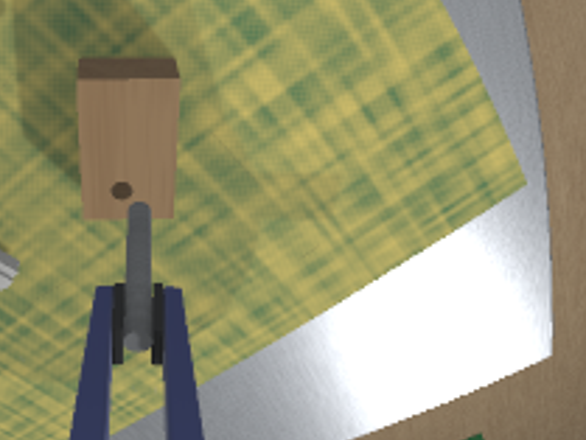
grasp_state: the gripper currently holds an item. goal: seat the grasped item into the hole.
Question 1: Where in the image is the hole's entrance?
(121, 190)

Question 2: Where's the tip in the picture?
(139, 211)

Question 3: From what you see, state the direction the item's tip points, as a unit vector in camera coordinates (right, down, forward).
[-0.02, -0.67, 0.74]

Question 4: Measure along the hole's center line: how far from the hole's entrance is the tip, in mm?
19.7 mm

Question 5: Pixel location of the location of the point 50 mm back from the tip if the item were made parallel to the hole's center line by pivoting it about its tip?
(150, 338)

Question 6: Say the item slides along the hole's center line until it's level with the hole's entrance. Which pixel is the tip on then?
(136, 175)

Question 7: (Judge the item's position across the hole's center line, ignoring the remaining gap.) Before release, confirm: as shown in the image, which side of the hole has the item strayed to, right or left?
Right

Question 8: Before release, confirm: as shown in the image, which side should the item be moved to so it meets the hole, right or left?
Left

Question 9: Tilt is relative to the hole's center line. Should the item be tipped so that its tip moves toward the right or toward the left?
Its tip should move toward the left.

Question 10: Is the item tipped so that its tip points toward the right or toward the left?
Its tip points toward the right.

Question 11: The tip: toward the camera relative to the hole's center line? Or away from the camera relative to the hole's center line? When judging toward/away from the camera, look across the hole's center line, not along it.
toward

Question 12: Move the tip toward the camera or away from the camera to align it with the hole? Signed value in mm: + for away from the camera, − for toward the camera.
5.5

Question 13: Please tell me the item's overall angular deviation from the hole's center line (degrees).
3°
